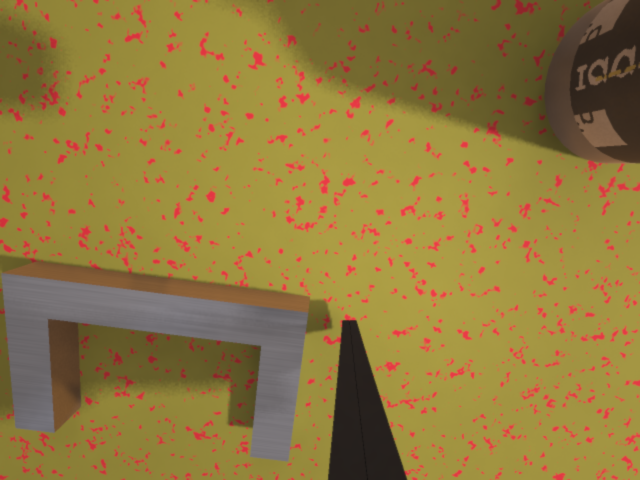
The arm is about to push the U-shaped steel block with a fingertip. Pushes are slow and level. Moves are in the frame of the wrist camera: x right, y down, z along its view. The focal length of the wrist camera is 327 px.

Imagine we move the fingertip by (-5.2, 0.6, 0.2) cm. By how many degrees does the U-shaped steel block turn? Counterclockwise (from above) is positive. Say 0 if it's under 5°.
0
